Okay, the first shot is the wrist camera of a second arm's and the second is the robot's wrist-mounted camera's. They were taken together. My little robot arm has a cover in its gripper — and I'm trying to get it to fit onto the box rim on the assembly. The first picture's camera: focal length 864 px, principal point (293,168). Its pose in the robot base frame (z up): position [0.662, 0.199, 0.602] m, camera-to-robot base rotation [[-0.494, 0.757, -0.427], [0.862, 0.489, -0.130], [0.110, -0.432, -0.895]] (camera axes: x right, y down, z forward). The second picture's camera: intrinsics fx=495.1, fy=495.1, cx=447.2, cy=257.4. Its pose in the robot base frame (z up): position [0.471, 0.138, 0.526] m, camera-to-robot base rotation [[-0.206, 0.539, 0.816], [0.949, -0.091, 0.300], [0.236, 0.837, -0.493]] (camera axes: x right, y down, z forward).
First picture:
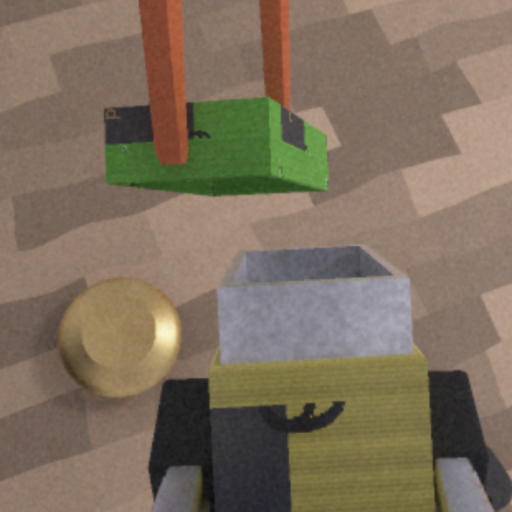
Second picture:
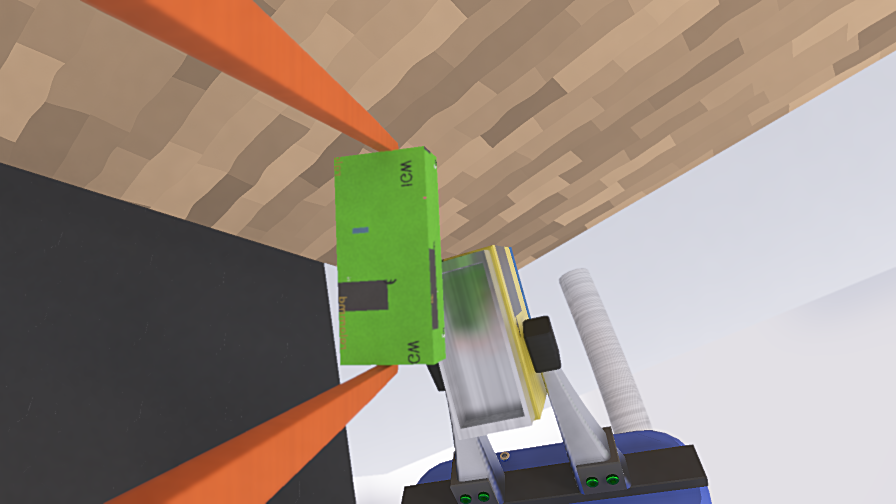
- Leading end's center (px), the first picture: (235,188)
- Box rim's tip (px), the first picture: (306,261)
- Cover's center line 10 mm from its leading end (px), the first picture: (233,137)
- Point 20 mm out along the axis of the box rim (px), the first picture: (300,135)
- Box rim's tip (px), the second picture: (471,345)
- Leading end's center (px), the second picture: (397,259)
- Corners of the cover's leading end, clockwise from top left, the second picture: (352,168), (436,157), (446,358), (359,359)
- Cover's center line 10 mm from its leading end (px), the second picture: (385,257)
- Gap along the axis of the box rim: 12 mm
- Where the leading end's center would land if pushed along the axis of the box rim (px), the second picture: (410,259)
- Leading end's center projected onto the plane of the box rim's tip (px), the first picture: (238,249)
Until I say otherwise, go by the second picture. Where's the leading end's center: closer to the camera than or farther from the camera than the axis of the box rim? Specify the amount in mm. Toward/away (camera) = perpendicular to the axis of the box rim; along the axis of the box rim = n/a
Farther, 11 mm
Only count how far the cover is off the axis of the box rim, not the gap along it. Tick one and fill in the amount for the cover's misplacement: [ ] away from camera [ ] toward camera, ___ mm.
Away from camera, 11 mm
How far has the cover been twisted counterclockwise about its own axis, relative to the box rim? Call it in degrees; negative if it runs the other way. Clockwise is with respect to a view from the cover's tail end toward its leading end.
-12
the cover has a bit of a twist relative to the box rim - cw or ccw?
cw
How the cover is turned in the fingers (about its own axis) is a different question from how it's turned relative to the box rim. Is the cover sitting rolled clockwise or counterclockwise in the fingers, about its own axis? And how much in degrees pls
Counterclockwise, 4 degrees
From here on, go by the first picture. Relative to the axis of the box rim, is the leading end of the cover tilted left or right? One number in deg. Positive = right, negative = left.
-1
